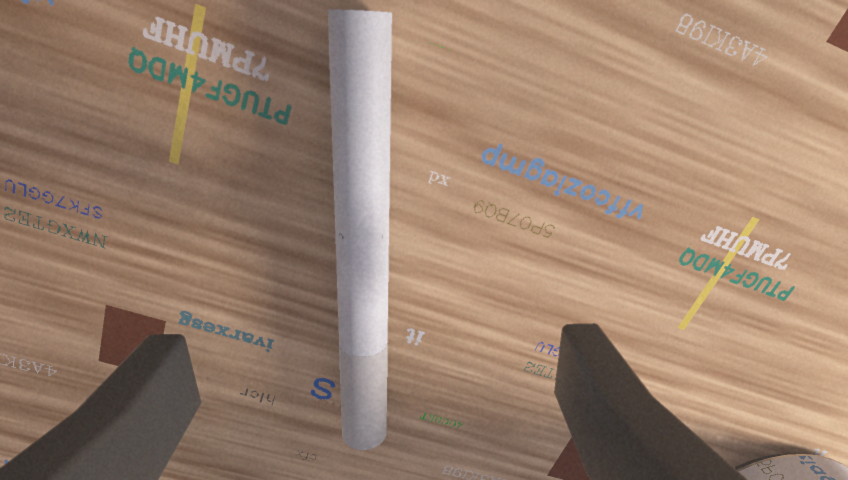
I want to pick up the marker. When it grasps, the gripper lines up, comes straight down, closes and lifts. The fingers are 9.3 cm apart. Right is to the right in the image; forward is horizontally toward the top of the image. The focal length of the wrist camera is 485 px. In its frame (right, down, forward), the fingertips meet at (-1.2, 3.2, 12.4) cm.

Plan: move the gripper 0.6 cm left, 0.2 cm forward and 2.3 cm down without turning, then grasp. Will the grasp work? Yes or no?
No
